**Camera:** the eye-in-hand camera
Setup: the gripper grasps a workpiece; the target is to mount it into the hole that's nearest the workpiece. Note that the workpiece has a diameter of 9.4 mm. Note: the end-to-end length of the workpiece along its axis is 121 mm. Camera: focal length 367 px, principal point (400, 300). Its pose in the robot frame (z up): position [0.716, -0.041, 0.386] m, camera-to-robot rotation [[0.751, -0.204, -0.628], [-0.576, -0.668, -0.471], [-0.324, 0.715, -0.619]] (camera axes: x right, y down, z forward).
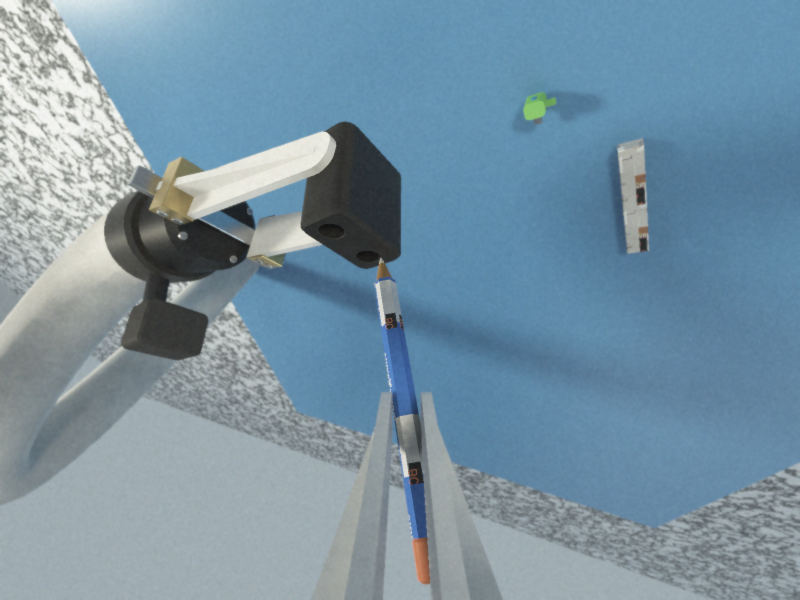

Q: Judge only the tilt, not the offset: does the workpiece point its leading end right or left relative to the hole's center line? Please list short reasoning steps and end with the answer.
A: Leading end at (381, 258)
50 mm back along its center line: (397, 362)
If it were straight, that would be at (378, 365)
The difference has a component of 19.4 px right
At about 2.48 px/mm, that's 19.4 / 2.48 = 7.8 mm
Its rear end leans asin(7.8 / 50) = 9° that way, so its leading end points left
Final answer: left
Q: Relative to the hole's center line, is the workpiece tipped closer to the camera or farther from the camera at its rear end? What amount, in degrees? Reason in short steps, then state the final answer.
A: If it were straight, the workpiece would be seen about 60° from end-on
It's seen about 57° from end-on
Its rear end leans 60 - 57 = 3° closer to the camera, so its leading end points farther from the camera
Final answer: 3° closer
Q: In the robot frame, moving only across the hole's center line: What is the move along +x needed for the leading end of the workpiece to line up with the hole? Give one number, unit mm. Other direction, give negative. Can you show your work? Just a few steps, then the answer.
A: Move right ≈ -5.9 mm, along [0.69, -0.63, -0.34]
Move farther from the camera ≈ -0.5 mm, along [-0.72, -0.65, -0.25]
x: -5.9 × 0.69 + -0.5 × -0.72 = -3.7 mm
Final answer: -3.7
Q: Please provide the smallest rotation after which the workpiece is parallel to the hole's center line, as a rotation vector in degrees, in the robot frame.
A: [-4, -8, -4]
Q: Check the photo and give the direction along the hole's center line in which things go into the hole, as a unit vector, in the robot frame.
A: [-0.06, 0.42, -0.90]
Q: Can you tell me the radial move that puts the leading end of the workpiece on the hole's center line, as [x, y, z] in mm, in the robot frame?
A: [-3.8, 4.1, 2.1]
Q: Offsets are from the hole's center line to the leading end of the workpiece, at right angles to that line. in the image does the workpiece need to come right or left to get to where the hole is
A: left
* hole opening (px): (368, 257)
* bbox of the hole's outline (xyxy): [356, 251, 379, 262]
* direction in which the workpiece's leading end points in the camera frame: [-0.16, -0.88, 0.44]
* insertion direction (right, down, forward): [0.00, -0.92, 0.40]
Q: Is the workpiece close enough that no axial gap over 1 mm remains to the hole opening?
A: yes
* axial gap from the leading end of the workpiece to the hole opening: 0.2 mm
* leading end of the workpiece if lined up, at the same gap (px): (368, 257)
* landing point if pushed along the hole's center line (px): (381, 258)
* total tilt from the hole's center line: 10°
